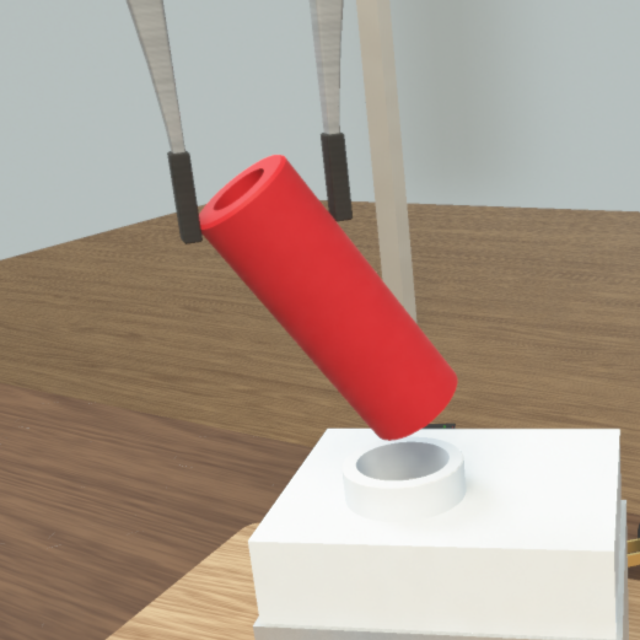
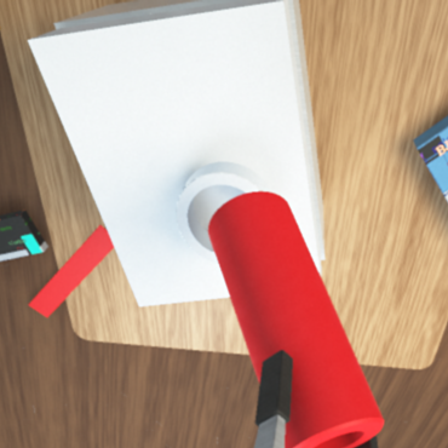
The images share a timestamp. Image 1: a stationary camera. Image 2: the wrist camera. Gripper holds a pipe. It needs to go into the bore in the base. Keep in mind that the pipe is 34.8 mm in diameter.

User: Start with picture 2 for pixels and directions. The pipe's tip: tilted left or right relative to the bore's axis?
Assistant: left
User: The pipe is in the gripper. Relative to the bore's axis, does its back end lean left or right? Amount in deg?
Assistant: right, 27.3°
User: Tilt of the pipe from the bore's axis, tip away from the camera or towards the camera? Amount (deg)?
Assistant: towards, 17.8°
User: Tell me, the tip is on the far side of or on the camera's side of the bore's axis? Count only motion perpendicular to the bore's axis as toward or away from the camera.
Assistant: camera's side
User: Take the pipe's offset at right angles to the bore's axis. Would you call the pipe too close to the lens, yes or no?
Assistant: Yes
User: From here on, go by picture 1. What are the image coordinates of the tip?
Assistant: (415, 403)
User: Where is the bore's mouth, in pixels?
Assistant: (402, 460)
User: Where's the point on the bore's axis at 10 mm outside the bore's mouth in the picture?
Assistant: (400, 435)
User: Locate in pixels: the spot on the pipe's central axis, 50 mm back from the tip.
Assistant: (328, 298)
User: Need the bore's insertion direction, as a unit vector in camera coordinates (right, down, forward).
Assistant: [0.08, 0.94, 0.32]
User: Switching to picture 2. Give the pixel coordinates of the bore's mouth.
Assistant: (225, 221)
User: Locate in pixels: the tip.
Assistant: (250, 223)
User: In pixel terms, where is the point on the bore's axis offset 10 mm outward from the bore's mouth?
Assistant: (222, 231)
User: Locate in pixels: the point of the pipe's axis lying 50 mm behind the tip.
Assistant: (291, 327)
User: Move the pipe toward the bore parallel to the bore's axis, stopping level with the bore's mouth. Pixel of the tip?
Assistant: (257, 194)
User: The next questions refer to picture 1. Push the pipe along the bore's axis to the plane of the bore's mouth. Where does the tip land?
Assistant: (422, 480)
